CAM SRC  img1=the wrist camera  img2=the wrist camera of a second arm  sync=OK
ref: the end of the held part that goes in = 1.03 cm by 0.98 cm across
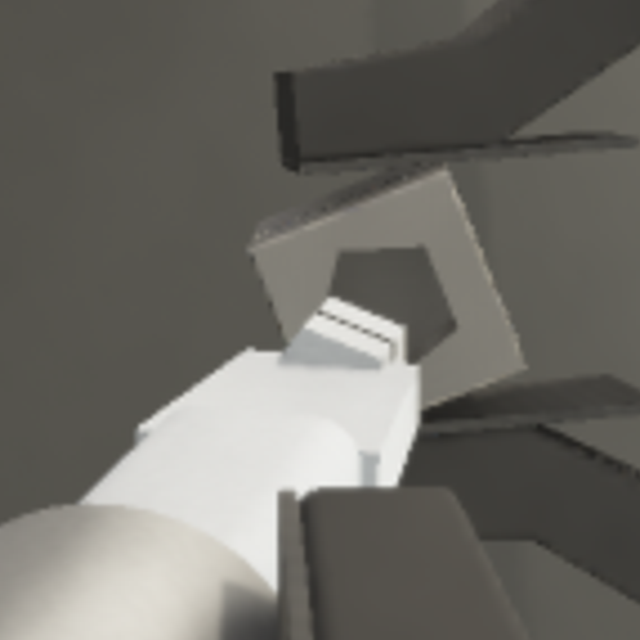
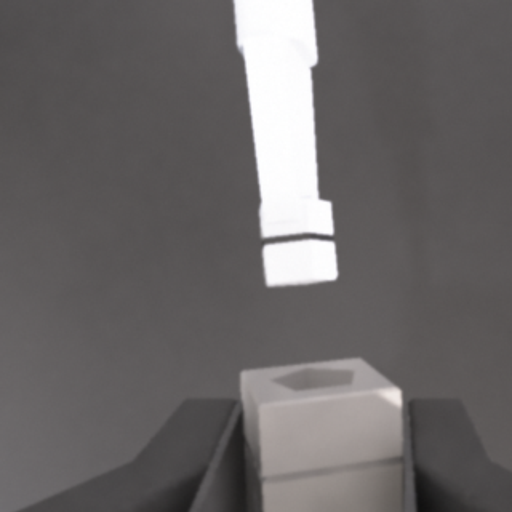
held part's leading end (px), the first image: (351,361)
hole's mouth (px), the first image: (386,309)
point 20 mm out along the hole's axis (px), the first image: (387,347)
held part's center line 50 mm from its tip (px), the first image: (187,566)
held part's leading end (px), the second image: (298,282)
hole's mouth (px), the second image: (315,378)
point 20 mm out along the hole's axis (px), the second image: (308,232)
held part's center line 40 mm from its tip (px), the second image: (275,10)
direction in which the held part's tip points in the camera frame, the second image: [0.10, 0.98, -0.15]
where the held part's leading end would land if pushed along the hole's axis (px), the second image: (302,373)
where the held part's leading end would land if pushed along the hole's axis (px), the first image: (353,336)

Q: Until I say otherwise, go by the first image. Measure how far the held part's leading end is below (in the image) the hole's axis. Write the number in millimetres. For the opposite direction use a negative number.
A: 2.3

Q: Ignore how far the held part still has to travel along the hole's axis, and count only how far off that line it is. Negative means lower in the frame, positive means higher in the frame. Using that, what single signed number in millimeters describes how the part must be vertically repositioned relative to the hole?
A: +2.3 mm

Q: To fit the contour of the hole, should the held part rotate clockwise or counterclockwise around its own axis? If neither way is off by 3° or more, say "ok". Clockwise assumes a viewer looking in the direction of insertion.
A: counterclockwise

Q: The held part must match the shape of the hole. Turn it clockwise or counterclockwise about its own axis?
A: counterclockwise

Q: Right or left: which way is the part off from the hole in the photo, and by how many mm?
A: Left, 2.9 mm

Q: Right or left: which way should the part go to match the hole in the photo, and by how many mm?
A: Right, 2.9 mm

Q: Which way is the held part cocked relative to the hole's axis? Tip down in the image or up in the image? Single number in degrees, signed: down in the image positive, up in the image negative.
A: -4.4

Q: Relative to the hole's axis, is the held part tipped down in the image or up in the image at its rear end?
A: down

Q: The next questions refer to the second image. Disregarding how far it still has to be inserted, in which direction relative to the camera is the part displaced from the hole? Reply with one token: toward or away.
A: away

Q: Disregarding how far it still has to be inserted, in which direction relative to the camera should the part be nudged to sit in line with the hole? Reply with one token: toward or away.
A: toward
